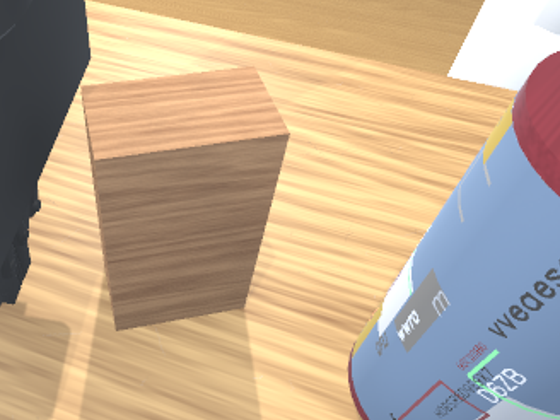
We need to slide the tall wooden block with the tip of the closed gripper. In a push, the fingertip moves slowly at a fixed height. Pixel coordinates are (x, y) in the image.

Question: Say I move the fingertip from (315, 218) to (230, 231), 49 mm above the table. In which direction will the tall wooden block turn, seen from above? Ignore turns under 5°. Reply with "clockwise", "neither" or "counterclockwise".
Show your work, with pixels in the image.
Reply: In the image, it goes mostly left.
The center of mass is at (176, 215).
The push's line passes below the center of mass.
Pushing left, below the center of mass, turns it clockwise.
Answer: clockwise
